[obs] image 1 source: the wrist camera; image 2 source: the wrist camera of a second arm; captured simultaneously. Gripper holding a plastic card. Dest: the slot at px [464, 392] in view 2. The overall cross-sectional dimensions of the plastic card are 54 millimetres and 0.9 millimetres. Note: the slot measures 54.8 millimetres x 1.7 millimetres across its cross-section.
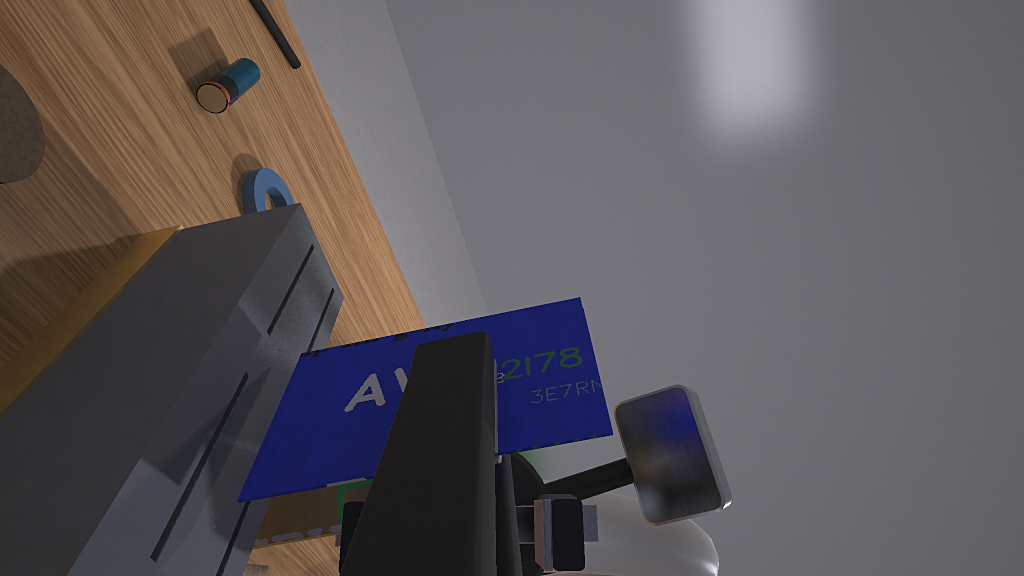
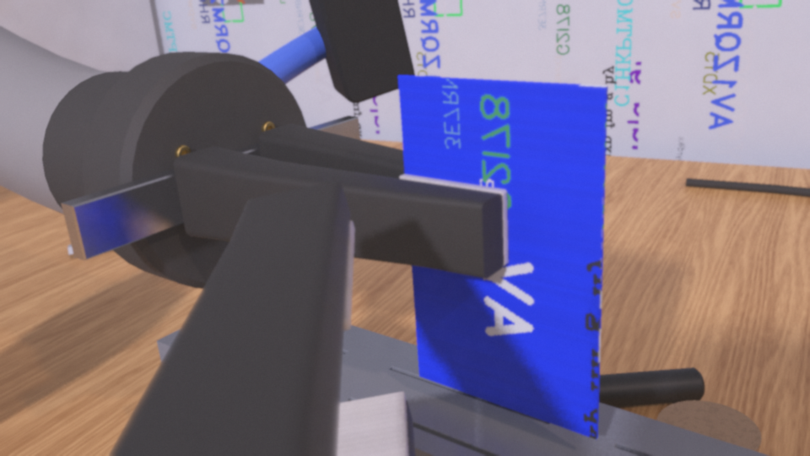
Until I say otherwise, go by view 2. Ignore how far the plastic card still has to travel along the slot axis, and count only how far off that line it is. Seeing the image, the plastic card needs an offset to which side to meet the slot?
The left
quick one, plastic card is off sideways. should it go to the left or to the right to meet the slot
to the left
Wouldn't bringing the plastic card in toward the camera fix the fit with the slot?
No
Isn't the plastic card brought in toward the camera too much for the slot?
Yes
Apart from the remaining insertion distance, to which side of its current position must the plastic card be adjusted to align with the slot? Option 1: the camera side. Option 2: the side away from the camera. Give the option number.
2
